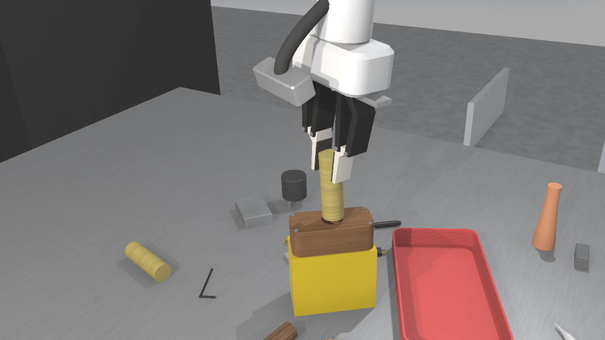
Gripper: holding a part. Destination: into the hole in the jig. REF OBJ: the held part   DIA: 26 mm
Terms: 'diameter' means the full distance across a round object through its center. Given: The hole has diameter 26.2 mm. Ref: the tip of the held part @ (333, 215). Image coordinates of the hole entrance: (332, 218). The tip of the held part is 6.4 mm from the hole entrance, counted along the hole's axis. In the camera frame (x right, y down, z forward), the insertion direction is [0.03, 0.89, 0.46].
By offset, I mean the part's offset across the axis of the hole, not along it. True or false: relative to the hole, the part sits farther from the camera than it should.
False
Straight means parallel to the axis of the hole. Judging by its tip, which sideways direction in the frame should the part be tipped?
Left
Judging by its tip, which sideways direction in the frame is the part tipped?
Right
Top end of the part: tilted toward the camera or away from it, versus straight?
Away
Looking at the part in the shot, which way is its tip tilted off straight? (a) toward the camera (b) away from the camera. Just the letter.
a
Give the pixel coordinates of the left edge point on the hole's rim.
(321, 218)
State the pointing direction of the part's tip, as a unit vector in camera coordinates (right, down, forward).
[0.07, 0.91, 0.42]
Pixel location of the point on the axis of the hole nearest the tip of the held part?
(332, 213)
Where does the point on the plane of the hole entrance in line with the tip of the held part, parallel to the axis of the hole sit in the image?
(333, 220)
